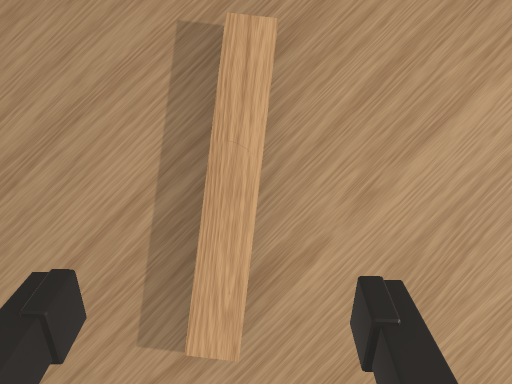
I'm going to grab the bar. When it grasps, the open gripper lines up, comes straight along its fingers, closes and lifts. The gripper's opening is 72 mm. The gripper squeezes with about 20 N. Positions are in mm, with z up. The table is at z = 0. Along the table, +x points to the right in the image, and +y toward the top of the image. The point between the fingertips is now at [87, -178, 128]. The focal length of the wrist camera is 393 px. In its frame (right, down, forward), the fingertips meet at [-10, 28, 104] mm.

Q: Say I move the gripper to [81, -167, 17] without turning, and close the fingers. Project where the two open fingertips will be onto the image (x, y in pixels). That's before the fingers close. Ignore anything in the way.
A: [160, 227] and [291, 230]

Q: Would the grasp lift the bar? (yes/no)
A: yes
